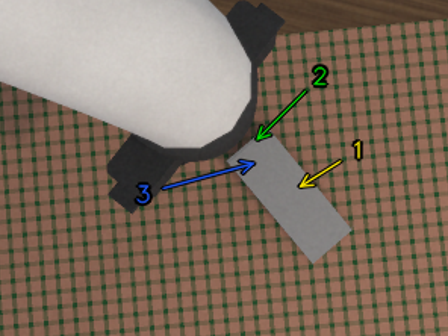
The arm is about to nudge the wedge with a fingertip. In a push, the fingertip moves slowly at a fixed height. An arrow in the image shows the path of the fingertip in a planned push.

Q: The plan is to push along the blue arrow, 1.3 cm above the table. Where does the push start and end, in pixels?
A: From (162, 188) to (252, 163)

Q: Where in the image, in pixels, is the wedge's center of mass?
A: (278, 182)

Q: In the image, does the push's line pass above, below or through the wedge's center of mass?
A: Above it

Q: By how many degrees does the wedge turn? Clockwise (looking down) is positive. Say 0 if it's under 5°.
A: 23
